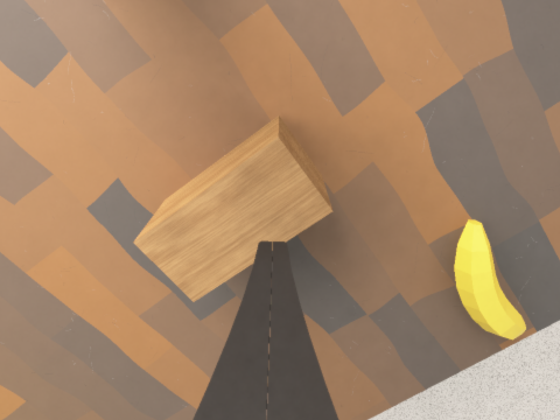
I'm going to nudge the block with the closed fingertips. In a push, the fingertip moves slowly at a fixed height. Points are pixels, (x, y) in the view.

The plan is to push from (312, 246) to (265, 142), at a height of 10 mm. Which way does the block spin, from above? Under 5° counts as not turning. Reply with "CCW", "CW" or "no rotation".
CCW

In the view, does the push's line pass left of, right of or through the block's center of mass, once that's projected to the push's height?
Right of it

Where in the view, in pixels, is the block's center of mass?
(238, 204)

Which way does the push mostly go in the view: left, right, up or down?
up
